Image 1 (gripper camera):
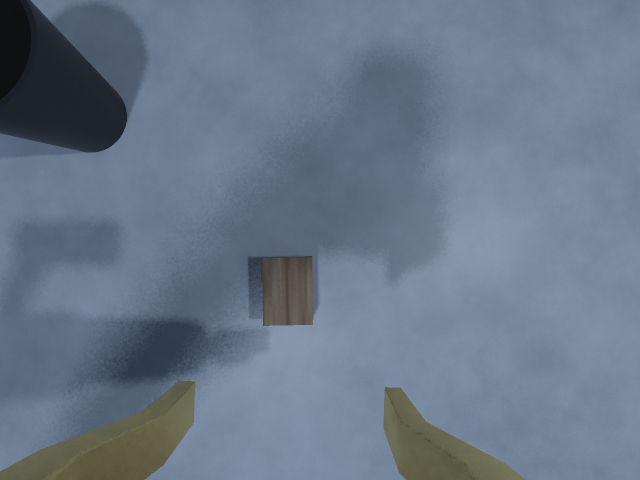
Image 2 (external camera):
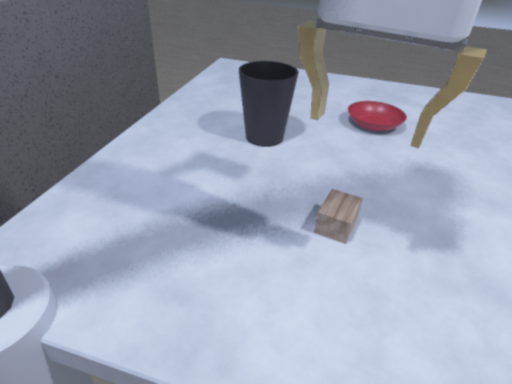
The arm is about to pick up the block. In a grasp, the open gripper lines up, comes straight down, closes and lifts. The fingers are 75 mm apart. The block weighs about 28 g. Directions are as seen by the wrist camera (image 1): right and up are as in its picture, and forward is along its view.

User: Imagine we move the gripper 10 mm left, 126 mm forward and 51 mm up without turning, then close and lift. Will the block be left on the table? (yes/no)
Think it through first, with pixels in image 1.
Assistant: Open fingertips: (241, 257) and (339, 260)
Their height above the table: 9 mm
Way in: clear.
The fingers overlap it by 20 mm from their tips.
Width at the pads: 34 mm
Once gripped, the pads press on it head-on.
Weight: about 28 g
Center of mass: (289, 288), 21 mm horizontally from the middle of where it's gripped
The pads can hold that.
Answer: no

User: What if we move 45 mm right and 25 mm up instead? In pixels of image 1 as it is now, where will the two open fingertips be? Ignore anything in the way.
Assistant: (309, 338) and (498, 344)

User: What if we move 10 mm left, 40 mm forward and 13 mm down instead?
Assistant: (203, 391) and (349, 396)
